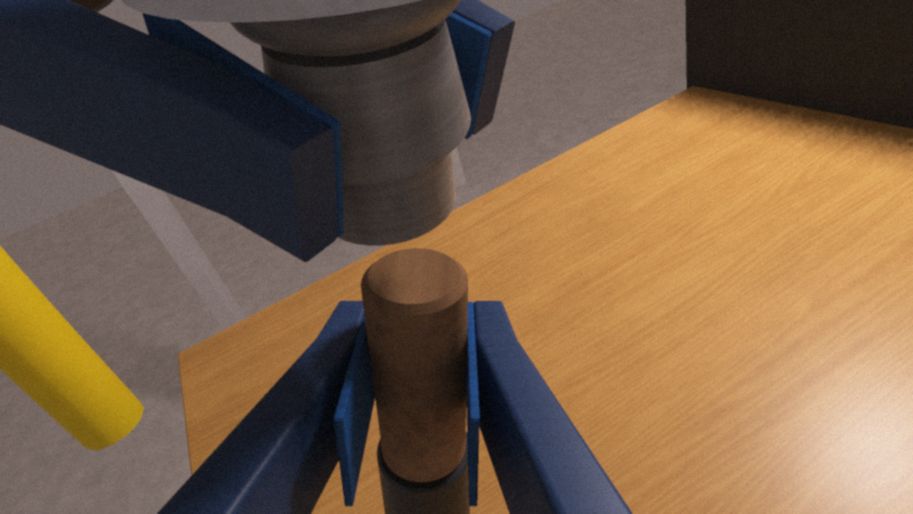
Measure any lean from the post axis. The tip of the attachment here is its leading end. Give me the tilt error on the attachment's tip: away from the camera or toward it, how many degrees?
Away from the camera, 6°
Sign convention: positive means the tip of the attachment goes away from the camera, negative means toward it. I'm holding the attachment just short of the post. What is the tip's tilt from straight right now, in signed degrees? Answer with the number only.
6
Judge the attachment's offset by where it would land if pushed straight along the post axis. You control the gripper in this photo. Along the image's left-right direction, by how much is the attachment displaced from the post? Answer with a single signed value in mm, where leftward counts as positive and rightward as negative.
+4.2 mm
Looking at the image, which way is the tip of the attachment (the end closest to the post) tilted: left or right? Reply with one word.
right
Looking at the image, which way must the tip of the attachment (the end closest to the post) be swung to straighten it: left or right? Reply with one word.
left
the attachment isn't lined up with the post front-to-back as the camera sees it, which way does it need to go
forward, toward the camera
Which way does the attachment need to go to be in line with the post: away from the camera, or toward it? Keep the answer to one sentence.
It needs to go toward the camera.
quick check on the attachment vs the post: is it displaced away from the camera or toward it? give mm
away from the camera, 3.6 mm
